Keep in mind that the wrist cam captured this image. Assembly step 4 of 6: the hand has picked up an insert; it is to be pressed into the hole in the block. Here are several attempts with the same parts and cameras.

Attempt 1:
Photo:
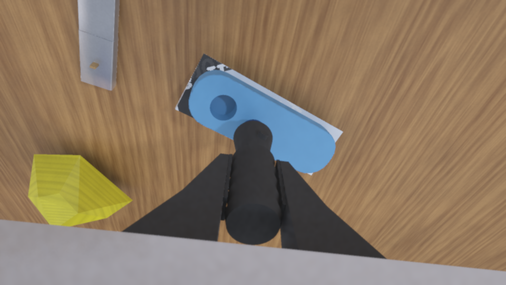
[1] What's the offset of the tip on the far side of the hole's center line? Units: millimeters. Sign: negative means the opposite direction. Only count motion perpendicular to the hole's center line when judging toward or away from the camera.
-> 10.7

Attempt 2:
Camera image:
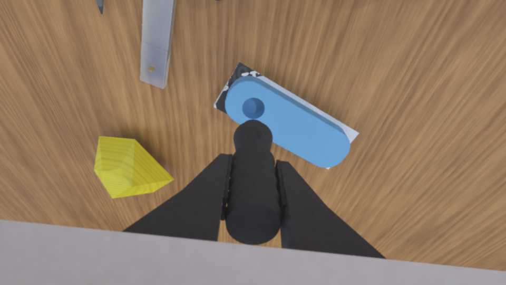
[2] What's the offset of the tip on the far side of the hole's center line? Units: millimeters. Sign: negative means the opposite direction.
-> -0.2

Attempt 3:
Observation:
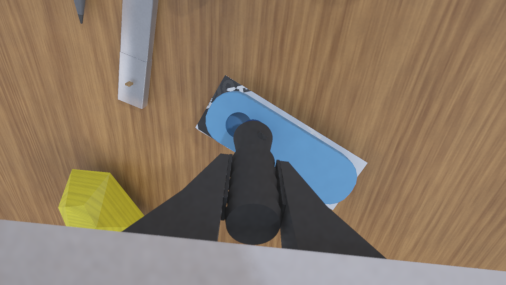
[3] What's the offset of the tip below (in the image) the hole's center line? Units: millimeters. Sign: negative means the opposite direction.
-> 1.9

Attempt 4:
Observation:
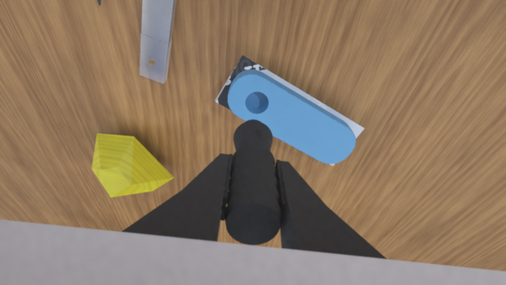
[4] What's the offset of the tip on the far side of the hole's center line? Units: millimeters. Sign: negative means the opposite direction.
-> 3.7

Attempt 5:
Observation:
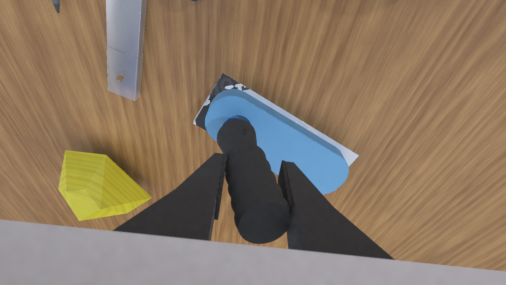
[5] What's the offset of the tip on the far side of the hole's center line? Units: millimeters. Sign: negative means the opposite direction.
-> -0.3

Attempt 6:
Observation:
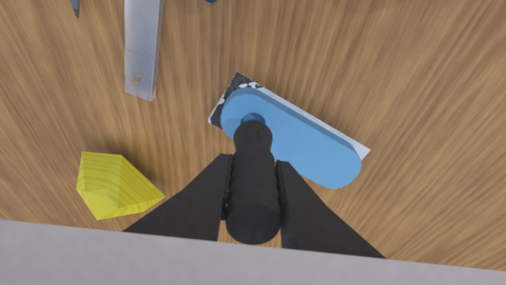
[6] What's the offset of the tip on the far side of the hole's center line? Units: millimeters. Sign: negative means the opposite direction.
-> 0.0
